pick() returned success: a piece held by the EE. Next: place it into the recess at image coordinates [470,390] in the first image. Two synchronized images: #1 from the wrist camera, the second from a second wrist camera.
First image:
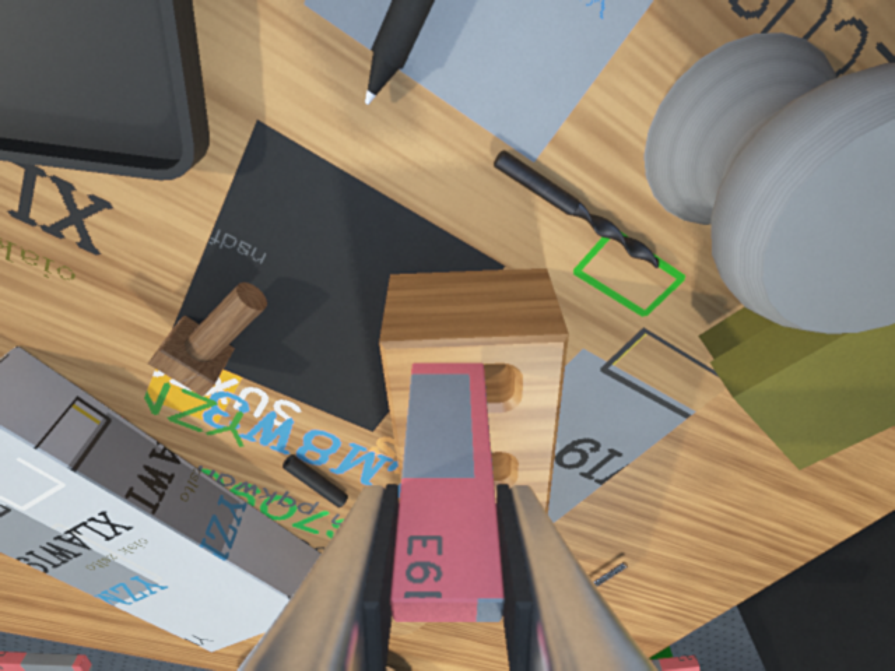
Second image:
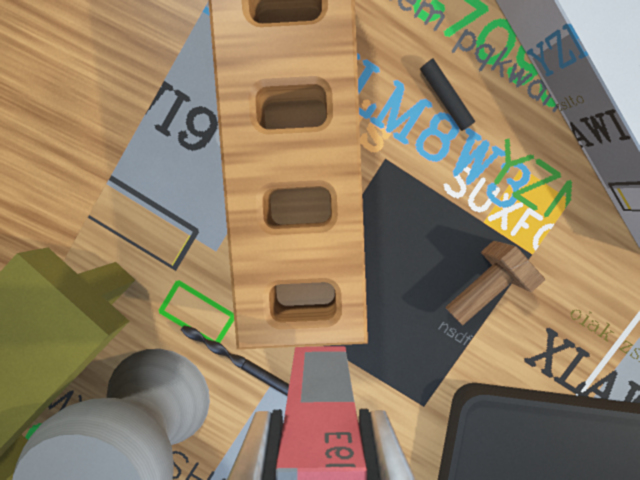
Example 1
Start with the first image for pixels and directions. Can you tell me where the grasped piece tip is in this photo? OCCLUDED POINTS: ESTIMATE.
(447, 372)

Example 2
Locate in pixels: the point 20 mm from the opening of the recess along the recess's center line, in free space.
(474, 451)

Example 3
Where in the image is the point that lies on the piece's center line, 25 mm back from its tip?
(447, 461)

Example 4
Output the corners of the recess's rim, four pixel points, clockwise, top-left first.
(424, 371), (516, 368), (514, 407), (427, 410)

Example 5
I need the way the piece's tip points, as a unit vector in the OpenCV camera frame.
[0.00, -0.59, 0.81]

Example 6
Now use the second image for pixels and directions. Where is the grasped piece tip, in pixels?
(320, 355)

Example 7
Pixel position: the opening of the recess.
(302, 303)

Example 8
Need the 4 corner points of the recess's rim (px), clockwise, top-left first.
(267, 286), (335, 282), (337, 321), (269, 324)

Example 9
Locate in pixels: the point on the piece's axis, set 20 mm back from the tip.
(320, 389)

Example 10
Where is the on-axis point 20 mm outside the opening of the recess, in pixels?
(298, 324)

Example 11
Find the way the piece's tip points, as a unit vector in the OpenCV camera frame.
[0.00, -0.12, 0.99]

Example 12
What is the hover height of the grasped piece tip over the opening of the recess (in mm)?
9.6

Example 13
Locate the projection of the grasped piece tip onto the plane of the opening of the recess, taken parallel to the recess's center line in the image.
(320, 343)

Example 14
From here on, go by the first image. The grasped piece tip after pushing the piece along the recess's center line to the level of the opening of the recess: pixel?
(447, 346)

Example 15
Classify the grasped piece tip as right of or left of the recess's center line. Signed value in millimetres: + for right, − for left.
-5.2

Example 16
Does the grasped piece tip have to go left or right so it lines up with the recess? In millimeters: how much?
5.2 mm right

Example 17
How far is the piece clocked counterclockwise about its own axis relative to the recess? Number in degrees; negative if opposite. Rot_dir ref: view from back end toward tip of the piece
-3

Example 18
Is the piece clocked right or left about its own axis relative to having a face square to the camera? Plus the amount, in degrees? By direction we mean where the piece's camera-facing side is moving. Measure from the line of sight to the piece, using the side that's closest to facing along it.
0°

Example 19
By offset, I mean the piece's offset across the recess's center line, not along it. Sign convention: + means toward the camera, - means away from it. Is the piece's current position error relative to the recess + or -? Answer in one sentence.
The error is +.

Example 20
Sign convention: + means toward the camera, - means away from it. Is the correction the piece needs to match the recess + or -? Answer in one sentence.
The correction is -.

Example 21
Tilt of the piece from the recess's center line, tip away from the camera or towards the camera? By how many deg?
0°

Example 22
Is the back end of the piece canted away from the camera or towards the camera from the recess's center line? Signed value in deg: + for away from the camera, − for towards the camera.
0

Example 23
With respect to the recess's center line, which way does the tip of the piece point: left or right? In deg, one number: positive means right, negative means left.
1
